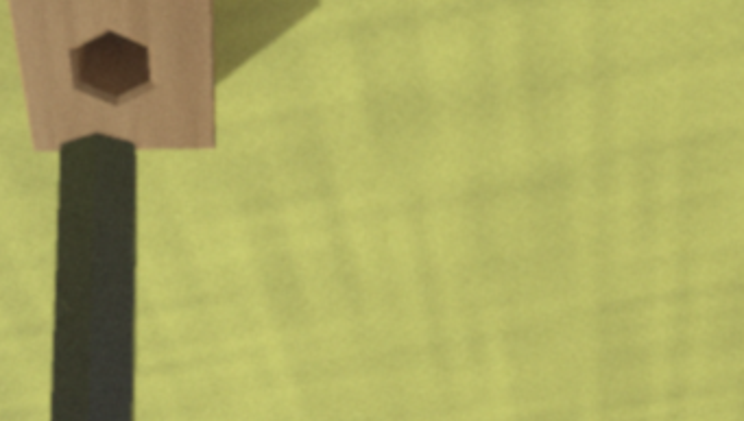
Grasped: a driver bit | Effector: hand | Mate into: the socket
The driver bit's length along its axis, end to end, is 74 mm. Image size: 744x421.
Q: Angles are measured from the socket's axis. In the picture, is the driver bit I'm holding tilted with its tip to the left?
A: Yes

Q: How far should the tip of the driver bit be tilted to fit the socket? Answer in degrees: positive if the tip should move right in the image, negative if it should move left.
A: +3°

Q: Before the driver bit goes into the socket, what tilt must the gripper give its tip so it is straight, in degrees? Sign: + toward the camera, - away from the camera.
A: -21°

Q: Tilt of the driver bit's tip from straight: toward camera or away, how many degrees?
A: Toward, 21°

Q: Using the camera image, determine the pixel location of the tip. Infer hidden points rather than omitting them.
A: (99, 149)

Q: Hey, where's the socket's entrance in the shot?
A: (113, 68)

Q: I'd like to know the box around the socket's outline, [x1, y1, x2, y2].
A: [75, 35, 150, 99]

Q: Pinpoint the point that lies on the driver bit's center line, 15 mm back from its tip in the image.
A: (96, 277)

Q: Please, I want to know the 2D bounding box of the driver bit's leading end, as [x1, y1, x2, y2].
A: [65, 132, 132, 165]

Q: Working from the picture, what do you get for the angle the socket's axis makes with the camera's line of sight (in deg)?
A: 37

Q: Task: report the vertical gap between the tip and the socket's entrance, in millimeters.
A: 15

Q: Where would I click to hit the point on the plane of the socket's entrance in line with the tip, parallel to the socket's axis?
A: (106, 67)

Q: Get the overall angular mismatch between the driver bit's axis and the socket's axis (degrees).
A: 21
